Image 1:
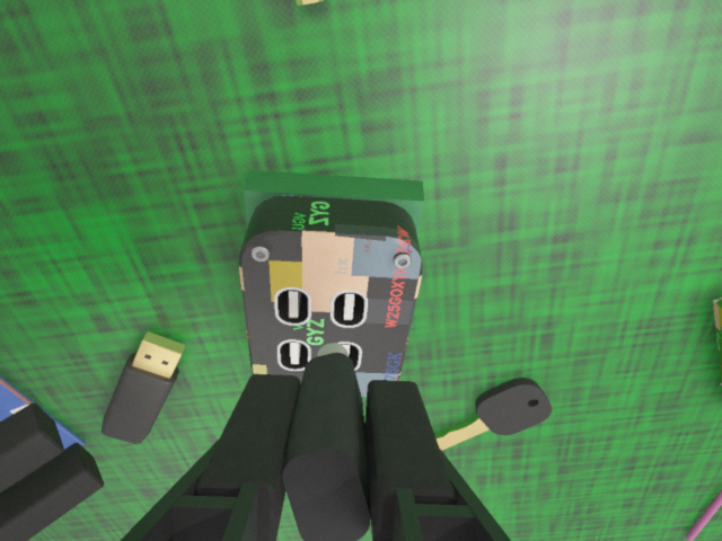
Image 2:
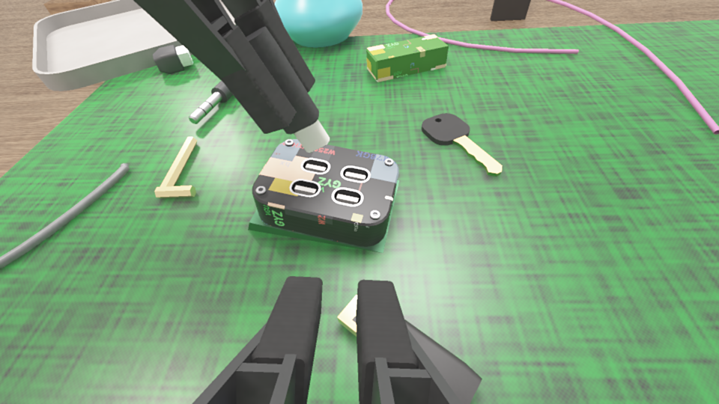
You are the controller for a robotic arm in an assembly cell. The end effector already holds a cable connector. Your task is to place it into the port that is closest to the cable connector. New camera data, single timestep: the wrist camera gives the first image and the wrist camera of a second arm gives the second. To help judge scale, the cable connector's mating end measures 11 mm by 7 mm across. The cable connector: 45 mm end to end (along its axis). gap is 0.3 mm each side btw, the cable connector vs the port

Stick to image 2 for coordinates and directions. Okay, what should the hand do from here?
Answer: Tilt the cable connector's back end 27 degrees to the right and 10 degrees nearer to the camera, pivoting on its tip. Twist it 18 degrees clockwise, as seen from its back end. Move the cable connector 1.7 mm to the left and 3.8 mm further from the camera. Then guide it straight in.
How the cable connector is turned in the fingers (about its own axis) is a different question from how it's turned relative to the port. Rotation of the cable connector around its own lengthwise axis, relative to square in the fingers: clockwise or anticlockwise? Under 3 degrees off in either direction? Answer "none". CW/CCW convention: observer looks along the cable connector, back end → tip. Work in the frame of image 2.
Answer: Anticlockwise
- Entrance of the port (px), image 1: [349, 309]
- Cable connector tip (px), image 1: [335, 365]
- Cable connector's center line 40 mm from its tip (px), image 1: [328, 475]
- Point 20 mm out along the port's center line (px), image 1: [348, 374]
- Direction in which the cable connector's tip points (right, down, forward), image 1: [-0.03, -0.19, 0.98]
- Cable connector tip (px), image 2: [318, 144]
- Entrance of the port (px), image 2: [315, 166]
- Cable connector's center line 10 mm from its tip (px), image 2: [304, 125]
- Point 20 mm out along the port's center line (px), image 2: [312, 130]
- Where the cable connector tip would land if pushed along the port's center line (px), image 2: [319, 171]
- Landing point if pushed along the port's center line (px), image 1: [336, 317]
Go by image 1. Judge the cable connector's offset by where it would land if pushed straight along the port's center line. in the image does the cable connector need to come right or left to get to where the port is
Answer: right
